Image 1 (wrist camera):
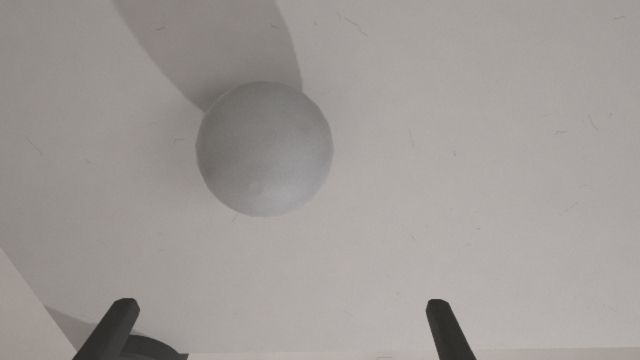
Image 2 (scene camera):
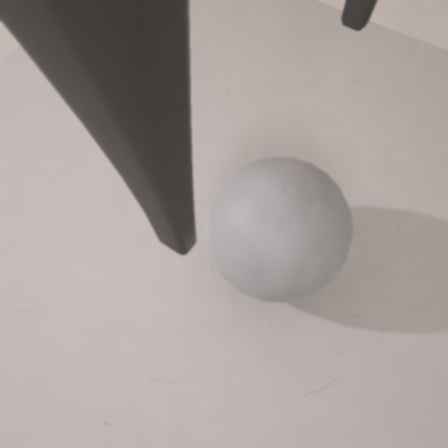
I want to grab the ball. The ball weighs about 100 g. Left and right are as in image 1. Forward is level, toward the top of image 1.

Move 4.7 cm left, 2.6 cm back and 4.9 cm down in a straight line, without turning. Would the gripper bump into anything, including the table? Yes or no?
No
